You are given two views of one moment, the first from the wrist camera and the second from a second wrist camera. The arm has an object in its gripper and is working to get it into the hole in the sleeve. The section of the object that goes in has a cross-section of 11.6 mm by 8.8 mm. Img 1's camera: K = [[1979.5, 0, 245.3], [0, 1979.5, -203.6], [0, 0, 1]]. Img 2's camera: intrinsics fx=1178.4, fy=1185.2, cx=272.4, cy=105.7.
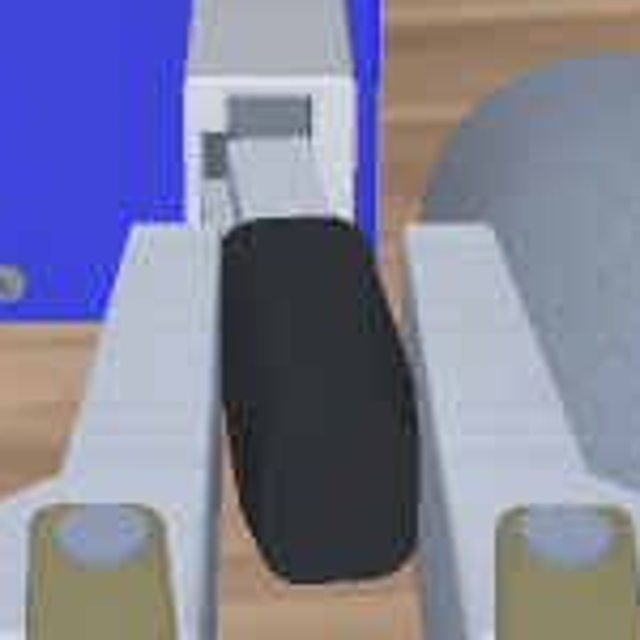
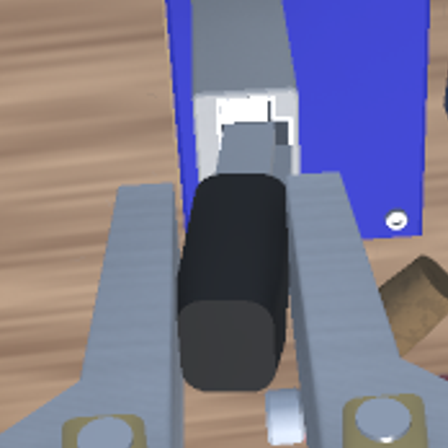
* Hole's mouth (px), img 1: (269, 161)
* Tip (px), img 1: (267, 202)
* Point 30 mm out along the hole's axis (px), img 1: (271, 334)
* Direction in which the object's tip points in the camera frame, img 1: [-0.10, -0.27, 0.96]
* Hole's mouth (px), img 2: (247, 138)
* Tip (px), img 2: (251, 160)
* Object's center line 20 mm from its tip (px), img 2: (240, 243)
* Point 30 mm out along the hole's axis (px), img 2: (259, 272)
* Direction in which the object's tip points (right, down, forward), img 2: [0.05, -0.45, 0.89]
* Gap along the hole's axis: 7 mm
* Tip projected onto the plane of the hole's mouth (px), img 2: (249, 134)
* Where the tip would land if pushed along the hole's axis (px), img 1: (266, 169)

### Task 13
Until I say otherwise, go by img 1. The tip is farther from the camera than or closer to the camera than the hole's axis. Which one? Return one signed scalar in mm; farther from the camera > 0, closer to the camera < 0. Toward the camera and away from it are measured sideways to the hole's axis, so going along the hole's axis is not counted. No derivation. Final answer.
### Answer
1

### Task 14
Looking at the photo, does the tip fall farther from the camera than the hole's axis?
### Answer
Yes

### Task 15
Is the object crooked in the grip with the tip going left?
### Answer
Yes

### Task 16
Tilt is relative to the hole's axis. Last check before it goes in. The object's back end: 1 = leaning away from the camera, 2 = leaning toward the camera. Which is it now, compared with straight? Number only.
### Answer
1

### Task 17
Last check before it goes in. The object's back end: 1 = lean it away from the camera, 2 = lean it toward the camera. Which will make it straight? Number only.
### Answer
2

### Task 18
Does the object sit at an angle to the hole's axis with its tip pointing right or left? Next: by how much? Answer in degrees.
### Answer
6° left

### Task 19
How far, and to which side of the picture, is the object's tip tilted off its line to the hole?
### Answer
6° to the left
